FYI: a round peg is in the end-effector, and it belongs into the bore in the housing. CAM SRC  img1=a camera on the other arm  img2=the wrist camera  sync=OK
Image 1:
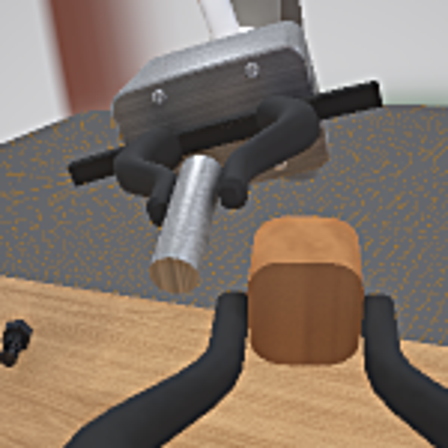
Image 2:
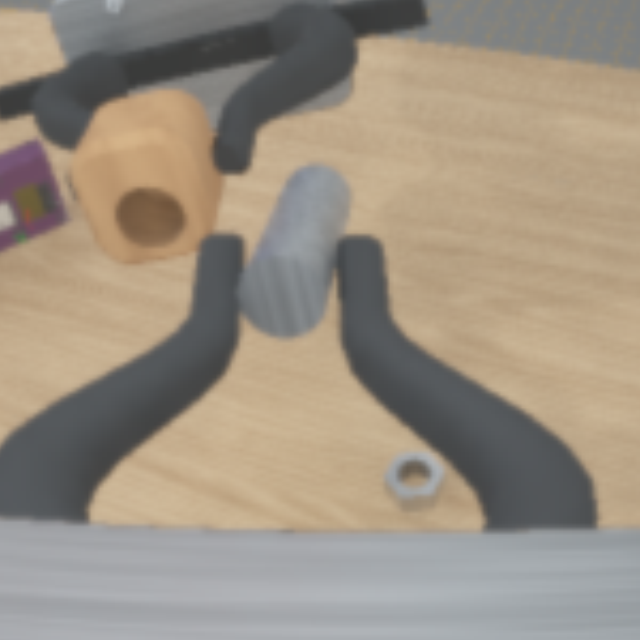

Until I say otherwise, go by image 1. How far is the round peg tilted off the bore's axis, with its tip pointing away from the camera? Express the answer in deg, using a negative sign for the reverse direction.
11.1

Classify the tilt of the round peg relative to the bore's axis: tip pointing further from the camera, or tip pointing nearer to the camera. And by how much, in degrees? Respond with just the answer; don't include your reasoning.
Further, 11.1°

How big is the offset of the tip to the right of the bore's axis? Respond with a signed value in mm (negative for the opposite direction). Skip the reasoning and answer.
-30

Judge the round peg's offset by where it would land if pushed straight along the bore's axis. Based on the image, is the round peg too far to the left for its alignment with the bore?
Yes

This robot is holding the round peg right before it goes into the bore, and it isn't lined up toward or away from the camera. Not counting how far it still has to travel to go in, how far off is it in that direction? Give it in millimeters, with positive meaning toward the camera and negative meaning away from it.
-7 mm

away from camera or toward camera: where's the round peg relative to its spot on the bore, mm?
away from camera, 7 mm
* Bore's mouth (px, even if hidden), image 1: [301, 274]
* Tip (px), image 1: [173, 276]
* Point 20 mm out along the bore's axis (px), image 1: [302, 230]
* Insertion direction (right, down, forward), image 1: [-0.08, 0.61, -0.79]
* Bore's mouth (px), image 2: [150, 218]
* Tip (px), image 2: [316, 198]
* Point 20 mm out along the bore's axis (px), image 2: [129, 279]
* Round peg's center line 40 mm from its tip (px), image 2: [283, 294]
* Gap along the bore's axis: 1 mm
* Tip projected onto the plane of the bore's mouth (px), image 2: [317, 194]
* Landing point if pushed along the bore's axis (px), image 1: [172, 279]

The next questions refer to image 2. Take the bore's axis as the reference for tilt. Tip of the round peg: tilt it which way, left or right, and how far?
7.1° to the left

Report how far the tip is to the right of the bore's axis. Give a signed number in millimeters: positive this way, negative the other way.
28

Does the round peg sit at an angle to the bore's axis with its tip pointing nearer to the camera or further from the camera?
Further

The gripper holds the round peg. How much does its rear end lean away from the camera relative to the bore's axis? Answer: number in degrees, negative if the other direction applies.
-8.6
